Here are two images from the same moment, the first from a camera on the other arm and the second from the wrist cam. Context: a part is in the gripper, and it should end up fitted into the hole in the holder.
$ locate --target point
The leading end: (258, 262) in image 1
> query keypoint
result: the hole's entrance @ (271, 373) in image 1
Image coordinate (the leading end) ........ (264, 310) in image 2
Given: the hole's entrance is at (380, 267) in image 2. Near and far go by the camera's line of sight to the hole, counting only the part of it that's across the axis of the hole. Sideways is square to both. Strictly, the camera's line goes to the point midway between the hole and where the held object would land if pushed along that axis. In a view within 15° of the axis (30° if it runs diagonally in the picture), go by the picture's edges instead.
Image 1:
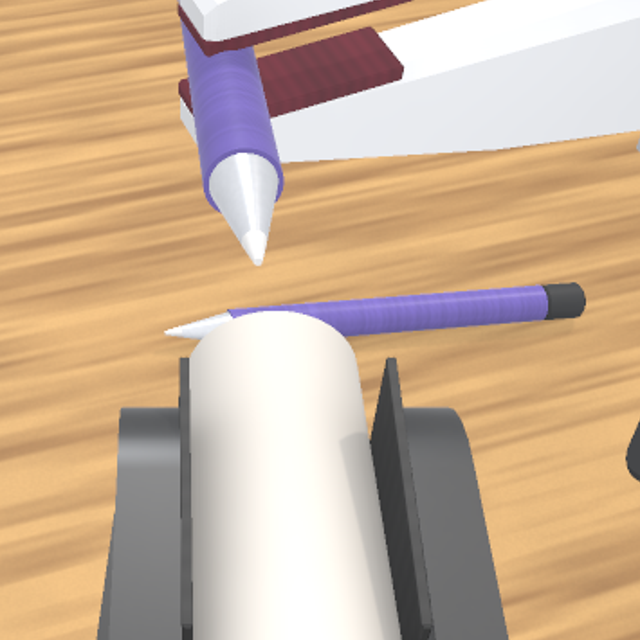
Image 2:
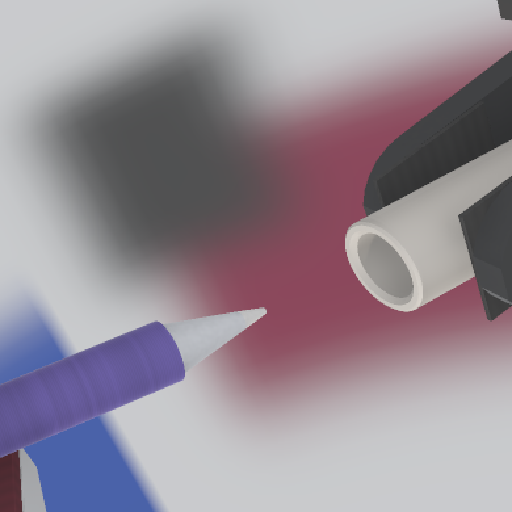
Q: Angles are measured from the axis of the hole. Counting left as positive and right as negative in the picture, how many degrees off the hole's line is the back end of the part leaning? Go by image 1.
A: 3°
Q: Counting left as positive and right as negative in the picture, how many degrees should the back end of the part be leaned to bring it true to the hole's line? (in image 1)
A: -3°
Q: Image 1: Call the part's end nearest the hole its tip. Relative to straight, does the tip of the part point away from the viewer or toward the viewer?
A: toward
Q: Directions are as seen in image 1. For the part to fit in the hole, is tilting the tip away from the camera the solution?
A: Yes
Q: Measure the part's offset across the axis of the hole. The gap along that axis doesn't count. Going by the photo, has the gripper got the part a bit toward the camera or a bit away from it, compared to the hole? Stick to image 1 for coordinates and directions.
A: A bit away from the camera, 3 mm.
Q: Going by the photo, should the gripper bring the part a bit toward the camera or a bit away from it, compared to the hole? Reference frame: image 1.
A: A bit toward the camera, 3 mm.
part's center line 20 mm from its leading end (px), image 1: (239, 163)
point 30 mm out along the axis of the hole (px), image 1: (253, 177)
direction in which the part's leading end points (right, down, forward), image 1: [0.05, 0.57, -0.82]
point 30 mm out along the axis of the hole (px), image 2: (210, 360)
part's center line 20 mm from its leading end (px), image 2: (140, 362)
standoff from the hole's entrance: 0.020 m
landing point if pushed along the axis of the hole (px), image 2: (377, 249)
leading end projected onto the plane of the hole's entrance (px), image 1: (269, 401)
